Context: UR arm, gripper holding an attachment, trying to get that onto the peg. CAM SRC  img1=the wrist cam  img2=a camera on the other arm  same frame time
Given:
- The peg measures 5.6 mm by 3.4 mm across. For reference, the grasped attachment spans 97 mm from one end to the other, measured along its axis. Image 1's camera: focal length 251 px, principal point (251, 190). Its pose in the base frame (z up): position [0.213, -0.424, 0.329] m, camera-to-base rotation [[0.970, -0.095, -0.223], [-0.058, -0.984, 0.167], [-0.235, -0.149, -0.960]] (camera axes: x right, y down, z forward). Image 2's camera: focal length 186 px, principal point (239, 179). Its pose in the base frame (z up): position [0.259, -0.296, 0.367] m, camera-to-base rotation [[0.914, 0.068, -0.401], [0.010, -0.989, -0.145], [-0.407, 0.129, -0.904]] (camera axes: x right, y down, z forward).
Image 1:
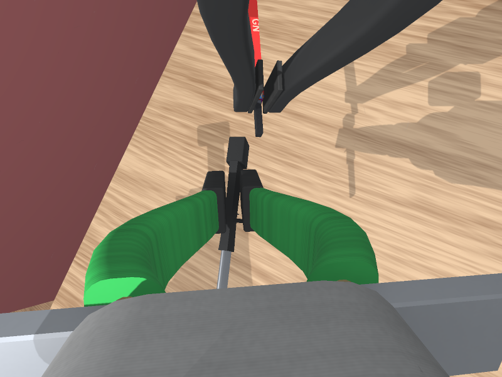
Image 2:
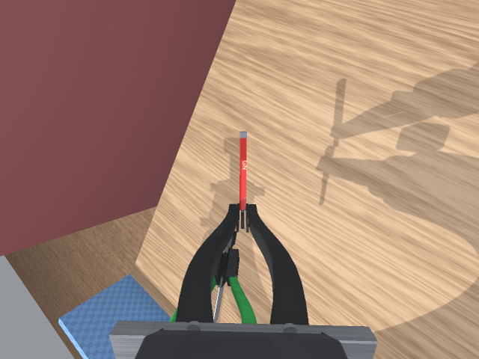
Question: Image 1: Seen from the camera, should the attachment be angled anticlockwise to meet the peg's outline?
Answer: No

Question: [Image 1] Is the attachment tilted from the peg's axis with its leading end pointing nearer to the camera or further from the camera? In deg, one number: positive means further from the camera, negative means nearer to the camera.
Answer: 6.6

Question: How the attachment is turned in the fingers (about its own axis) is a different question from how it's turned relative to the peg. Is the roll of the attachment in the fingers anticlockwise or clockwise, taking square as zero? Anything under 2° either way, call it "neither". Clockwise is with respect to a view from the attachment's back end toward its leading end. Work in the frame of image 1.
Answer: Anticlockwise

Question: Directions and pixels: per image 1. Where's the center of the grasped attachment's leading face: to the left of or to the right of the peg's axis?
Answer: Left

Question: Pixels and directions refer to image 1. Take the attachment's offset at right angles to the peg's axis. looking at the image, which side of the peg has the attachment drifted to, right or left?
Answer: left

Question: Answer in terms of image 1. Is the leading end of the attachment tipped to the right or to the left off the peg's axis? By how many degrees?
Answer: 8.9° right

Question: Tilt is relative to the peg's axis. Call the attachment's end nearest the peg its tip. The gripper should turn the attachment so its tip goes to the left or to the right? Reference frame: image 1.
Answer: So the tip goes to the left.
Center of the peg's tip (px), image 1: (259, 135)
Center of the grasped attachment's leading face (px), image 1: (239, 141)
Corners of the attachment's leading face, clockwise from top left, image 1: (229, 136), (245, 136), (249, 145), (234, 145)
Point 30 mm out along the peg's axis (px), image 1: (263, 190)
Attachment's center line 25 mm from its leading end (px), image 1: (234, 186)
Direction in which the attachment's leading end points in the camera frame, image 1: [0.10, -0.96, 0.27]
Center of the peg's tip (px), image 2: (242, 227)
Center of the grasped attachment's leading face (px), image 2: (231, 231)
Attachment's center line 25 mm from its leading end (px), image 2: (227, 255)
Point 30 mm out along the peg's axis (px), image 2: (242, 255)
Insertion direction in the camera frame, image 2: [0.01, -0.99, -0.16]
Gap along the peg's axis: 4 mm
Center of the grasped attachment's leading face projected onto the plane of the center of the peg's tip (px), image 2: (231, 228)
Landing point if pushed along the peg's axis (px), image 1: (239, 134)
